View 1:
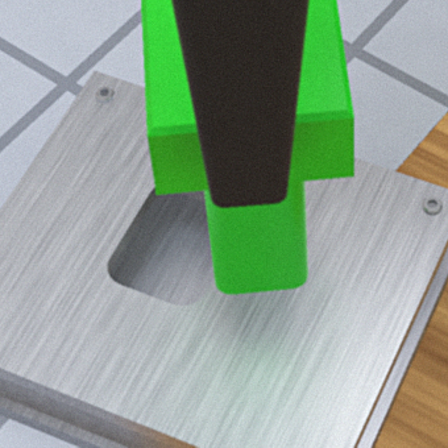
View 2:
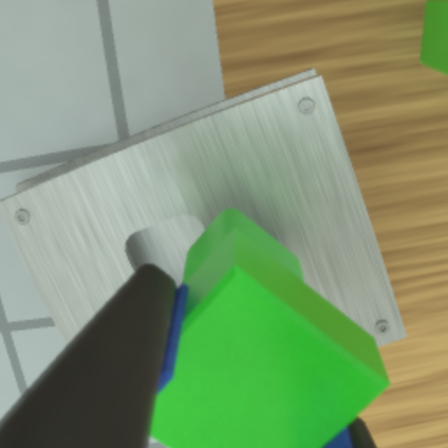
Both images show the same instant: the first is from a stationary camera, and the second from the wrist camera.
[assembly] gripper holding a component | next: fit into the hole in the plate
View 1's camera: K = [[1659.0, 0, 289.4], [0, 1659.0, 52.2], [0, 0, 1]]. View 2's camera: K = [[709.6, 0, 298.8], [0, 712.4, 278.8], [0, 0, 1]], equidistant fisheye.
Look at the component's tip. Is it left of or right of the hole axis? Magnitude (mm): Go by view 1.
right, 15.5 mm
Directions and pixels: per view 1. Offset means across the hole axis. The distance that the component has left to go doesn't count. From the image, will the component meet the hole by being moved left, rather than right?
Yes
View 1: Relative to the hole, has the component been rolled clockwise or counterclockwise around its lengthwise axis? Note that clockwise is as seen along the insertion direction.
counterclockwise
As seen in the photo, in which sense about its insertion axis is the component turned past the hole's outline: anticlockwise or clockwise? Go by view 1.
anticlockwise
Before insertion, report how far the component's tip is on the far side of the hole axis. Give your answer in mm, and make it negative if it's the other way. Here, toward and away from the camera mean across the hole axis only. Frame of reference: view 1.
-8.3
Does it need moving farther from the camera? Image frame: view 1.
Yes.
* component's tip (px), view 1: (257, 239)
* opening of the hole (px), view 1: (176, 241)
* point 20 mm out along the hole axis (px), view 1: (169, 180)
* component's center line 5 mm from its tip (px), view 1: (256, 224)
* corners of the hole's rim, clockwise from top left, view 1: (160, 175), (252, 208), (194, 312), (98, 276)
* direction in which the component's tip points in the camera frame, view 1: [0.03, 0.64, 0.77]
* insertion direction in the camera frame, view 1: [0.01, 0.66, 0.75]
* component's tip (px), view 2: (243, 261)
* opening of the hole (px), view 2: (177, 271)
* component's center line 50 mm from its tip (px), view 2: (247, 377)
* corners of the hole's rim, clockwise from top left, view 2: (118, 238), (196, 208), (236, 303), (161, 330)
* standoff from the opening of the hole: 10.3 mm
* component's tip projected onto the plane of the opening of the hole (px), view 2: (243, 246)
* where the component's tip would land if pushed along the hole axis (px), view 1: (259, 269)
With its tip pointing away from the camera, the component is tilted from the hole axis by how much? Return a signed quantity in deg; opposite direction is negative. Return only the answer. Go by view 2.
-2
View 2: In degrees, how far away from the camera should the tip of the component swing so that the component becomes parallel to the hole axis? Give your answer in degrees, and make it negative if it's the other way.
2
